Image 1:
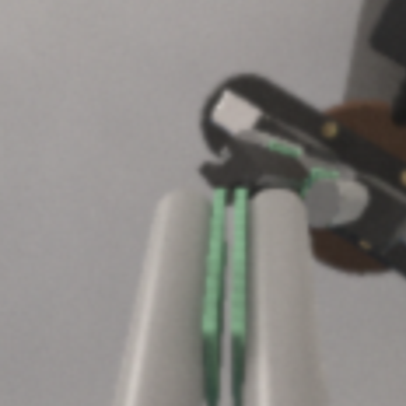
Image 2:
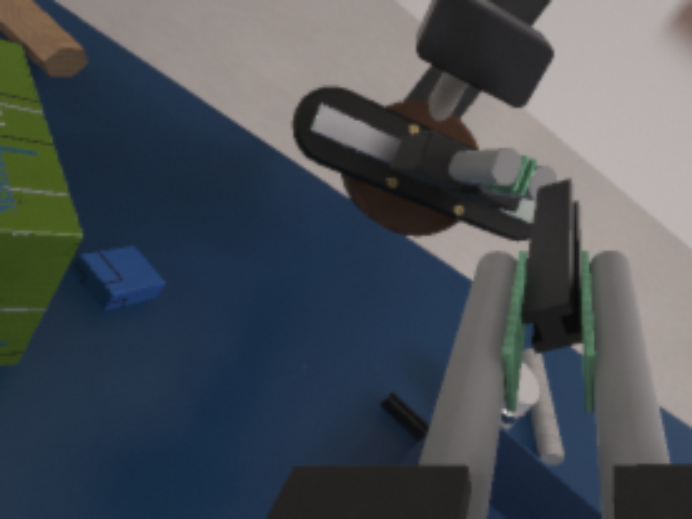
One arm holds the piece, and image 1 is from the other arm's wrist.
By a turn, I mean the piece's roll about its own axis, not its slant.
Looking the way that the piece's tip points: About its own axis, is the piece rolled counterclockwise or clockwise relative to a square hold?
Counterclockwise
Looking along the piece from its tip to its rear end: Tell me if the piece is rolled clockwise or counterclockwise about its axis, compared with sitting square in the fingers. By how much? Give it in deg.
Clockwise, 17 degrees
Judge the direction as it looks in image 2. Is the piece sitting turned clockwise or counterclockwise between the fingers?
Counterclockwise
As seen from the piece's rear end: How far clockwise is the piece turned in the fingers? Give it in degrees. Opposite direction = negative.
-17
